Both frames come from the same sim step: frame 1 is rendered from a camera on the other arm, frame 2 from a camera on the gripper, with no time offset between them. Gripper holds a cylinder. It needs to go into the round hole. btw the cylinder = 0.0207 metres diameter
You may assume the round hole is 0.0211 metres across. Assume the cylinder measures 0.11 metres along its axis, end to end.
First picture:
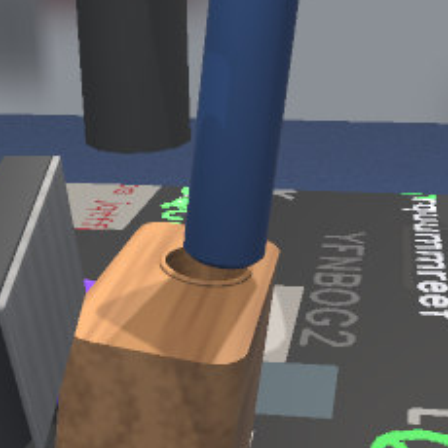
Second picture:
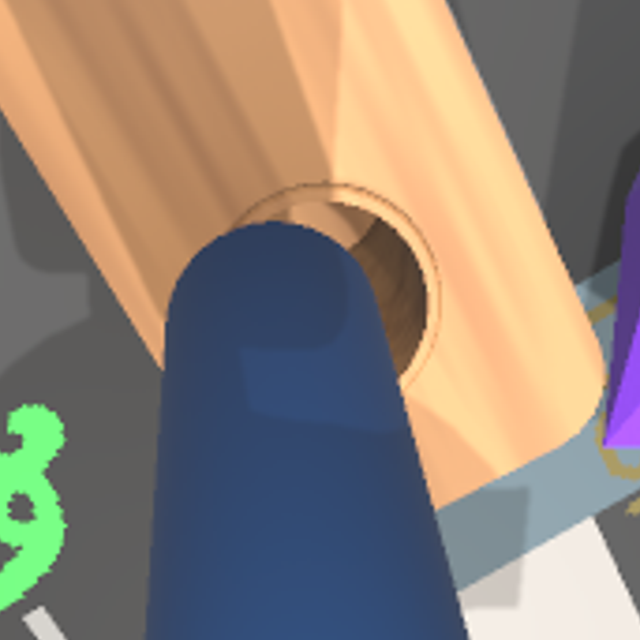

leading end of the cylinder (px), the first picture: (223, 255)
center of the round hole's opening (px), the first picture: (206, 262)
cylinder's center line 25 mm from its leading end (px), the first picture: (234, 160)
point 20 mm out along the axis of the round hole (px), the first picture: (215, 189)
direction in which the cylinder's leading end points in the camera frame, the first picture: [-0.13, 0.95, 0.28]
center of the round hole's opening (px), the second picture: (321, 312)
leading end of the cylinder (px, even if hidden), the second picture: (271, 326)
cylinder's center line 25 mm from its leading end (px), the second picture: (281, 421)
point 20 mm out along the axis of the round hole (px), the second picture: (331, 383)
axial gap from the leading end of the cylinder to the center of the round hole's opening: 4 mm
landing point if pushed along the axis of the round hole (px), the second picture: (271, 313)
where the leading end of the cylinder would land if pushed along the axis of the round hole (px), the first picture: (221, 269)

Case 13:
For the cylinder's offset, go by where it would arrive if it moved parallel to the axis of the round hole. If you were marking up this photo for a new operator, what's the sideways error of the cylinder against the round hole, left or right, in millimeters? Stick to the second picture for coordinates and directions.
Left, 5 mm

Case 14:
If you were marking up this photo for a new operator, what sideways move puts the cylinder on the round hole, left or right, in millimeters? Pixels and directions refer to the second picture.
Right, 5 mm

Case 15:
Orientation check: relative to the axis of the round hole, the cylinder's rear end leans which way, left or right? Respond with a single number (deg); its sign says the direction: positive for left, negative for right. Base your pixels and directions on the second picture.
-1

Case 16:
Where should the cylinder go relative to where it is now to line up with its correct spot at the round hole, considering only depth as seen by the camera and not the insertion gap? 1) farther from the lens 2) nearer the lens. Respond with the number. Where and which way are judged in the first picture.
1
